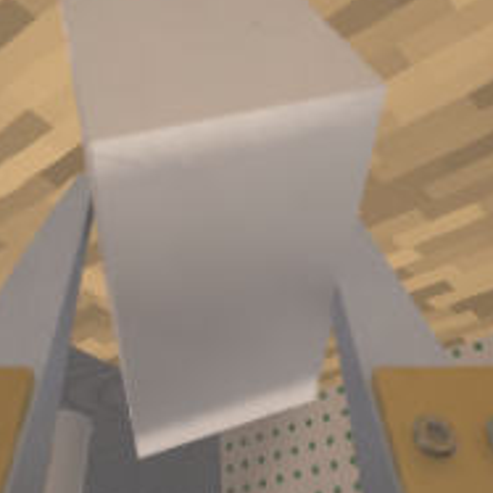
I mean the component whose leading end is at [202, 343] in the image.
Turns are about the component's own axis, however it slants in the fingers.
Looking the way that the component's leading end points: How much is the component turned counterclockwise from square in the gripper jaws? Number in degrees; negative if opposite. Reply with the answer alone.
+17
